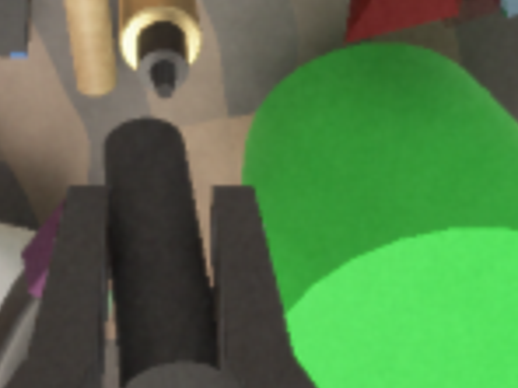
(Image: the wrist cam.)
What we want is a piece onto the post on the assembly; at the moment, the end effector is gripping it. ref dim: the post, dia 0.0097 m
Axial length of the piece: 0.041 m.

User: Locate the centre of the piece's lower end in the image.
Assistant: (143, 146)

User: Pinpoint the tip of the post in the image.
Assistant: (165, 91)

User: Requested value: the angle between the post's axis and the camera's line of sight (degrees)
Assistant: 35

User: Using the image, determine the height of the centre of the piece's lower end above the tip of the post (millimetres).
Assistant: 17.1

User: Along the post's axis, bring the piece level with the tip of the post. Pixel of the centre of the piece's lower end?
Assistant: (140, 82)

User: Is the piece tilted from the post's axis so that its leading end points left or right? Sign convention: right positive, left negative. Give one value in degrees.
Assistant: -3

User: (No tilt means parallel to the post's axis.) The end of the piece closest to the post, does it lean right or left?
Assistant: It leans left.

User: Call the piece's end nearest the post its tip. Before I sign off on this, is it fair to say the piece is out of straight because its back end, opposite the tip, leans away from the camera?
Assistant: Yes

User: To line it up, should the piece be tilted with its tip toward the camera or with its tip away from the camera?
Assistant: Tilt it 5° with its tip away from the camera.

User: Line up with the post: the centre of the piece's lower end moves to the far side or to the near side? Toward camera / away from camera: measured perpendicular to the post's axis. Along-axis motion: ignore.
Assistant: Far side

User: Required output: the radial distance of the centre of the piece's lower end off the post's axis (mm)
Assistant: 4.5
